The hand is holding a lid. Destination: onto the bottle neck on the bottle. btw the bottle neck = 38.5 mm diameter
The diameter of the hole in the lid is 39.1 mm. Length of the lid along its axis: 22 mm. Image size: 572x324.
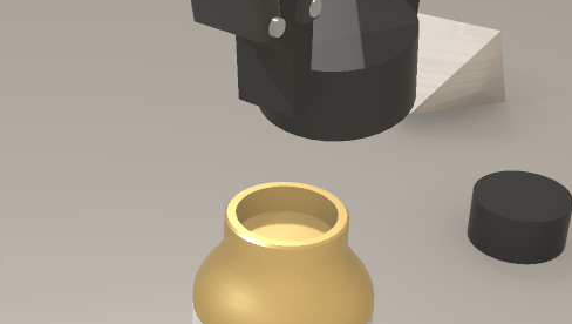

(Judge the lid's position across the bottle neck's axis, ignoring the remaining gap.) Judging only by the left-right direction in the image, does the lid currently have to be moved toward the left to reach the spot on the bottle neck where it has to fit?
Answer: Yes
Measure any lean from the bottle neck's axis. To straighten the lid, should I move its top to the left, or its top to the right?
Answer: Top to the right
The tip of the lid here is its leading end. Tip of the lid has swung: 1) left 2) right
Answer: 2
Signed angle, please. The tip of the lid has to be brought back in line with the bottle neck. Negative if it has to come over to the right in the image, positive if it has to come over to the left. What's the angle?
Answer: 4°
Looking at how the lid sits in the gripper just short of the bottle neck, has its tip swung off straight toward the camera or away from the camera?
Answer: Its tip has swung 9° away from the camera.
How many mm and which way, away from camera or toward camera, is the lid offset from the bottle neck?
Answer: 12.5 mm toward the camera.
